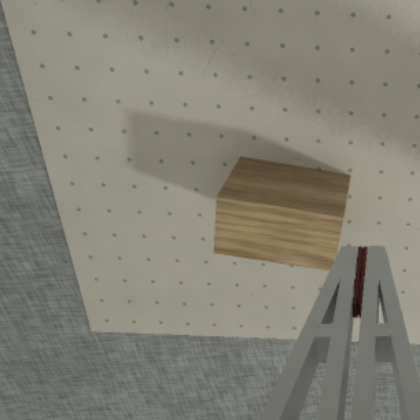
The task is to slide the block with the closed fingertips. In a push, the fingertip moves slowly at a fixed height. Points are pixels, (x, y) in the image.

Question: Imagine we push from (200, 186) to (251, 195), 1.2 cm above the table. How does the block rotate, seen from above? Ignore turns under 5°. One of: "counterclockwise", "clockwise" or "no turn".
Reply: no turn
